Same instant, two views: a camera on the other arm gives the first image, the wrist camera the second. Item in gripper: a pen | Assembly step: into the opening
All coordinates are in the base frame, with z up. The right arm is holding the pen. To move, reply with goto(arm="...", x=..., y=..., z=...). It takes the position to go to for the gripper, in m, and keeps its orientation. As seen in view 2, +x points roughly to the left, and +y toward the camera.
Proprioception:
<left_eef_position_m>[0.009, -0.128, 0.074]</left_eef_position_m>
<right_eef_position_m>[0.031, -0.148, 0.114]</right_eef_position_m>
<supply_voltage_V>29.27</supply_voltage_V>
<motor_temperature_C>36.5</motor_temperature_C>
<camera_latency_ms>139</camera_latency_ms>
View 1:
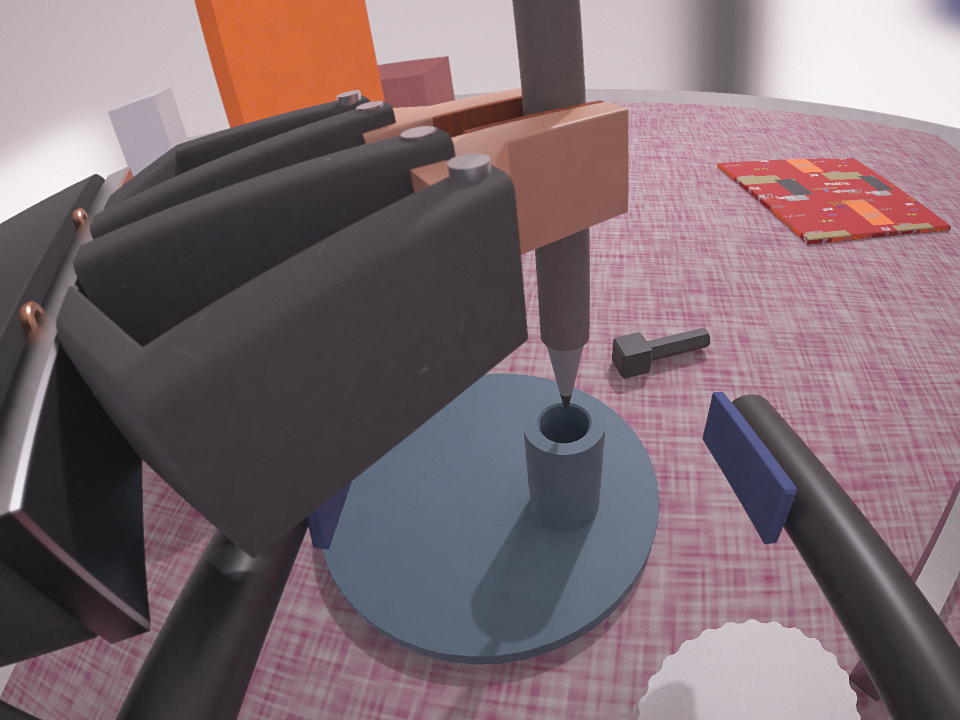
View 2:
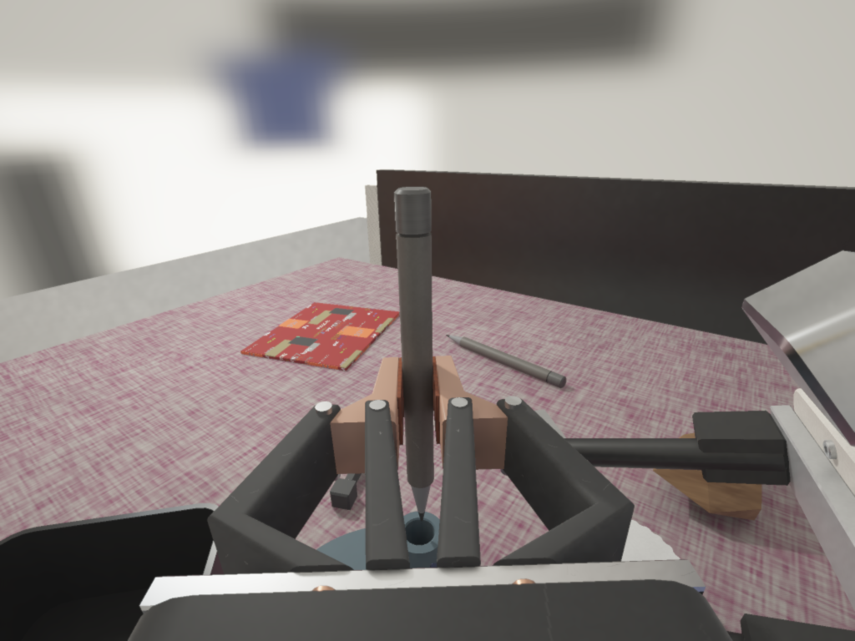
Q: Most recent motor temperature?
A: 36.5 C
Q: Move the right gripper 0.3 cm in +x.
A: goto(arm="right", x=0.034, y=-0.148, z=0.114)
